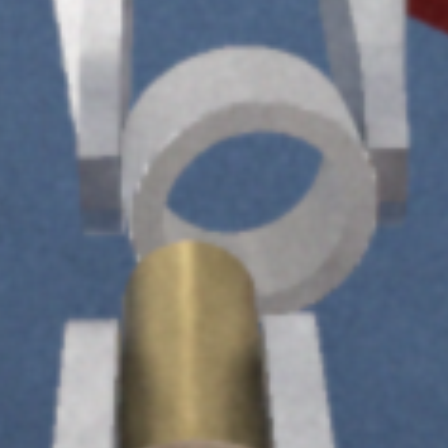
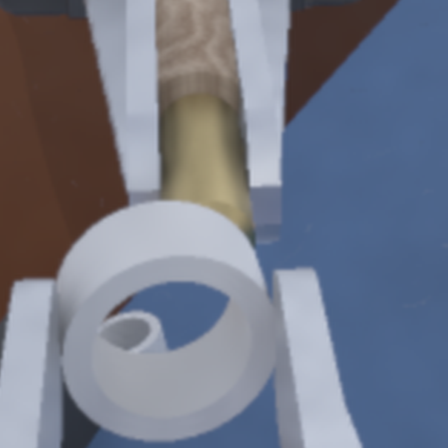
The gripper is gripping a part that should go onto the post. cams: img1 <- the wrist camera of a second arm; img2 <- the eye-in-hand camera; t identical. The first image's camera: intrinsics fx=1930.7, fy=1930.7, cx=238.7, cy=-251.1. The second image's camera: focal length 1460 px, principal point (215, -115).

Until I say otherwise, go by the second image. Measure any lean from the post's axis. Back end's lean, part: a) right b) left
a

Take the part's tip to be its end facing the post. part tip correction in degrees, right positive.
7

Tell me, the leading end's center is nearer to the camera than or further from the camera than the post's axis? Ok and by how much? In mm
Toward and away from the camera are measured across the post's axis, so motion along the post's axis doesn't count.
nearer, 1.5 mm

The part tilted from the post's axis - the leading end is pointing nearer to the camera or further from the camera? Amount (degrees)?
0°

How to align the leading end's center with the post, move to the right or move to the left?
right
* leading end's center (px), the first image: (255, 214)
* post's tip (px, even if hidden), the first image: (189, 286)
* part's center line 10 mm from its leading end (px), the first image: (239, 165)
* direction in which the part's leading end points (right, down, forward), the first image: [0.16, 0.30, -0.94]
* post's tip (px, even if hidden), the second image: (209, 250)
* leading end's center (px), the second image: (158, 289)
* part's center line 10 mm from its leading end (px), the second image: (169, 339)
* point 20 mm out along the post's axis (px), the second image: (216, 346)
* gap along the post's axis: 10.2 mm
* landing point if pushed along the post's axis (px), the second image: (157, 243)
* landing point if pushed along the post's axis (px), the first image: (260, 272)
